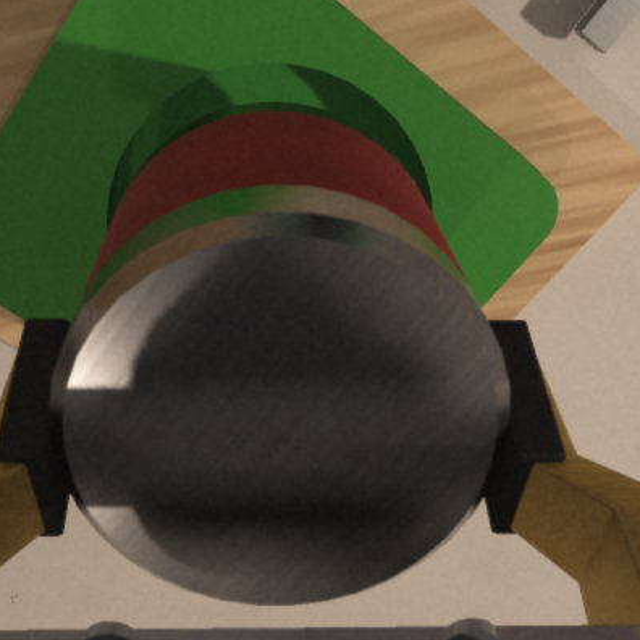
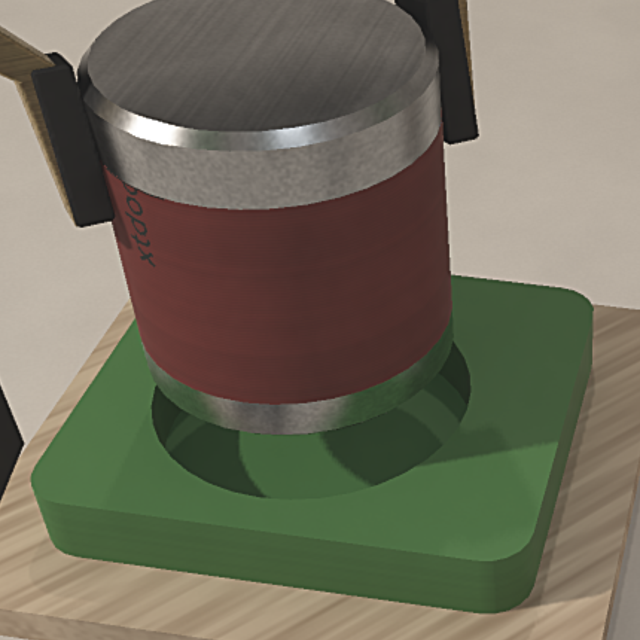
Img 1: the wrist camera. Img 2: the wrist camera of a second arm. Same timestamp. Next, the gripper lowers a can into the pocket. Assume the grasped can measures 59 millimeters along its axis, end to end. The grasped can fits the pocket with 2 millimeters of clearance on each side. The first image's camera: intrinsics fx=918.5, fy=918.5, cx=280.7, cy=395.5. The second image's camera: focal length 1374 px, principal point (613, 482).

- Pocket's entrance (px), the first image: (270, 233)
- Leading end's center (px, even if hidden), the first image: (272, 262)
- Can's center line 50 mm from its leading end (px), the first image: (279, 405)
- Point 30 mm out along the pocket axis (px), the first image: (274, 298)
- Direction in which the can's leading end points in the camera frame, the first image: [-0.03, -0.49, 0.87]
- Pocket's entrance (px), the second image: (313, 389)
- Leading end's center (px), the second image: (303, 343)
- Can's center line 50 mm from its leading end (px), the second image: (267, 99)
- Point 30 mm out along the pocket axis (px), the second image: (293, 259)
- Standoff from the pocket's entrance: 10 mm
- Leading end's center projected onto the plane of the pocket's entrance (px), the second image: (310, 384)
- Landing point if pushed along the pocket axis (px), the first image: (271, 243)

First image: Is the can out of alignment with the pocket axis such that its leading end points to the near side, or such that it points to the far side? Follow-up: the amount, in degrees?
0 degrees

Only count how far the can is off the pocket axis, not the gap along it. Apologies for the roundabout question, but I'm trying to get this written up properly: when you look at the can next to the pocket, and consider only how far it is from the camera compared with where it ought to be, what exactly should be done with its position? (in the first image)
Move it closer to the camera

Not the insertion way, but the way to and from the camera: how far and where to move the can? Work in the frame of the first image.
2 mm closer to the camera
